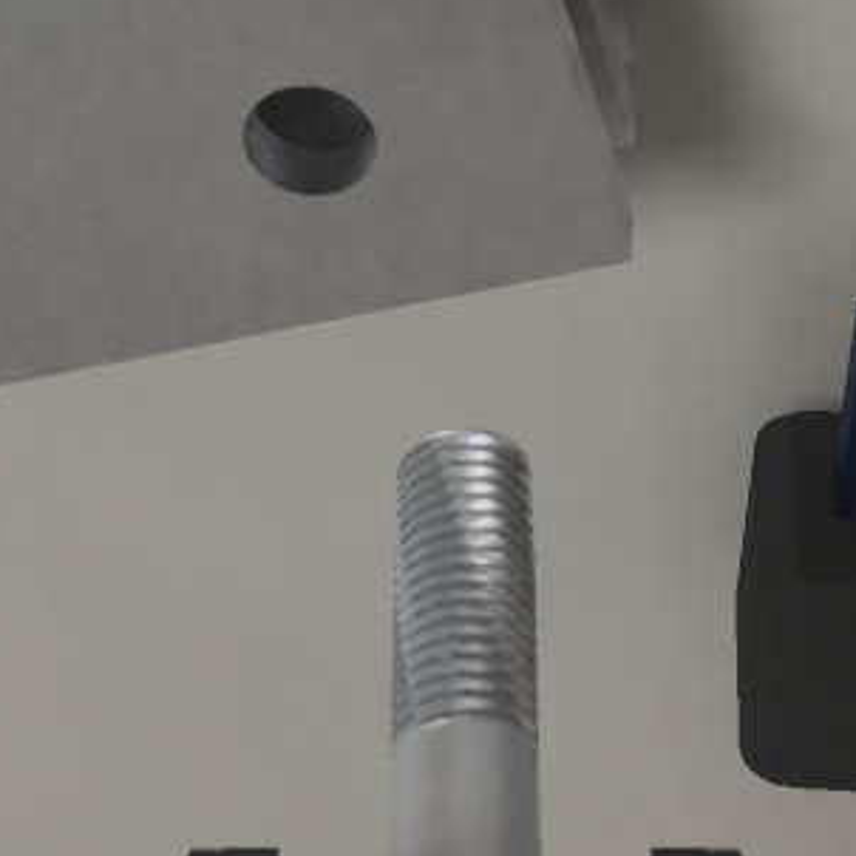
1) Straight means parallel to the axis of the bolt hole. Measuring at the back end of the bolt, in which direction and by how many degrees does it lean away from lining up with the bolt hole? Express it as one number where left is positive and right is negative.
-4°
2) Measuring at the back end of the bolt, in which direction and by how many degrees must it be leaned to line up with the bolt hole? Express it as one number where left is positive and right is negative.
+4°
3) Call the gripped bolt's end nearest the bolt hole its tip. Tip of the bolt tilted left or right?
Left
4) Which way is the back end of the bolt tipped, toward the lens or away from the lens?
Away from the lens
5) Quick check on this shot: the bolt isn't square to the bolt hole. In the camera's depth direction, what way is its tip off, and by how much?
Toward the camera, 3°
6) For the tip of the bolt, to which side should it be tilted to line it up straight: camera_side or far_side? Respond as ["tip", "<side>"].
["tip", "far_side"]
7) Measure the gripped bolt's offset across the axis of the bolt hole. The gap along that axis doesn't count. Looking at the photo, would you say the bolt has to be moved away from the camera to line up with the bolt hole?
Yes
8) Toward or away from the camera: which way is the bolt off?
Toward the camera
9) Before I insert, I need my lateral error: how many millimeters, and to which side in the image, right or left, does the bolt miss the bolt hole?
12.3 mm, right
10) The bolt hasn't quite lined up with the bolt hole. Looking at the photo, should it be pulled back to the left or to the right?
It should be pulled back to the left.
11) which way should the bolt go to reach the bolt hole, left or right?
left
